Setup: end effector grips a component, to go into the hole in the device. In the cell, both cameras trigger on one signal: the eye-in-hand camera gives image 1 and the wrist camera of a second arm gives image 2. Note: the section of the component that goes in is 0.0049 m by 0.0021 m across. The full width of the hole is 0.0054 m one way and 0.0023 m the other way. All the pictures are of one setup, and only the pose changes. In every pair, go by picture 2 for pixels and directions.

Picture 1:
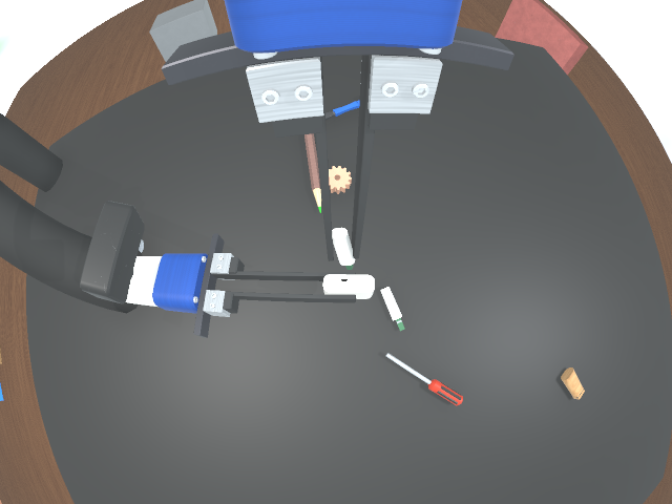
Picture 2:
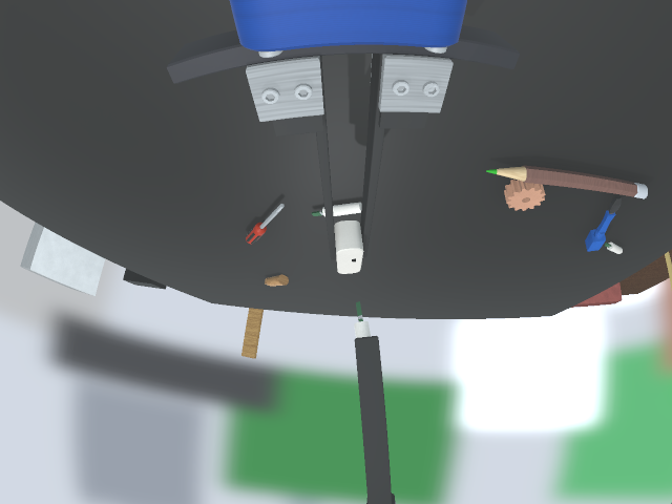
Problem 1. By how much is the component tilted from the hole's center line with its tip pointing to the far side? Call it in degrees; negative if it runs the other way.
9

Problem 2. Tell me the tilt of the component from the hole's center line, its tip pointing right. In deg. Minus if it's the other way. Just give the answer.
-3

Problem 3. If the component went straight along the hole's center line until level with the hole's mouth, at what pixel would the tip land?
[353, 262]

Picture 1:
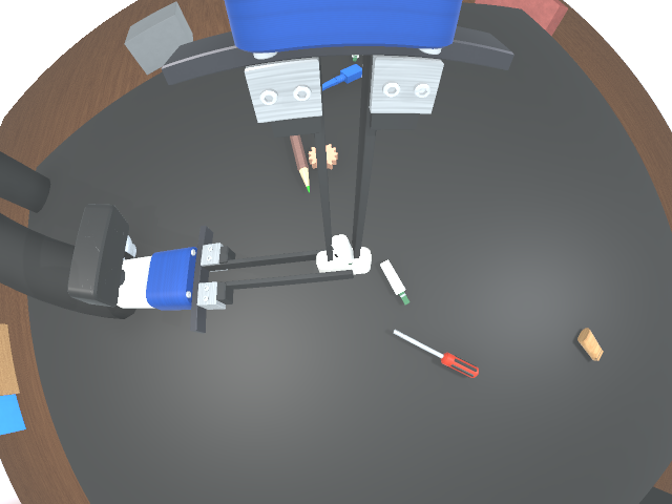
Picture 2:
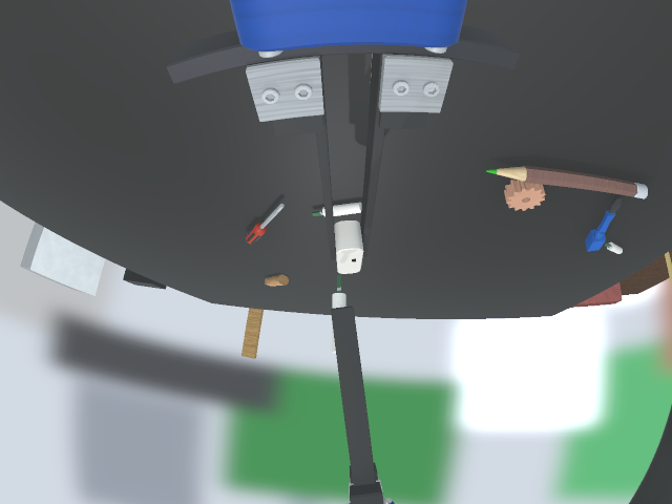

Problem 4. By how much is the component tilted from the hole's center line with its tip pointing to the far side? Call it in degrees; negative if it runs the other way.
7

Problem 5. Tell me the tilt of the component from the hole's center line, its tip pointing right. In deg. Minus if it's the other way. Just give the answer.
4

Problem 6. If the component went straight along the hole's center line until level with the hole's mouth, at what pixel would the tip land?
[338, 266]

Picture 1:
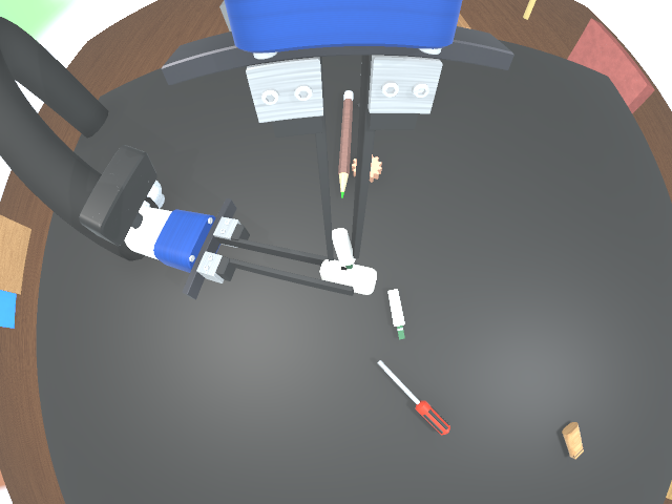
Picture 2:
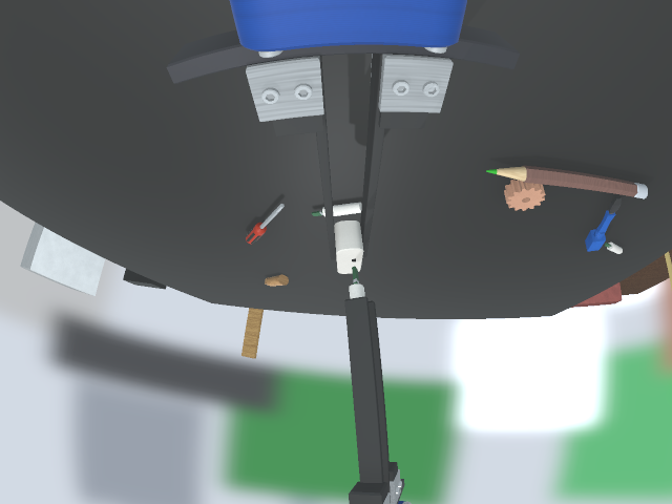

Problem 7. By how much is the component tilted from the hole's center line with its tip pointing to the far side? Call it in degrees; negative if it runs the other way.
7

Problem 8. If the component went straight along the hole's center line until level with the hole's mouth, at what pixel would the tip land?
[353, 262]
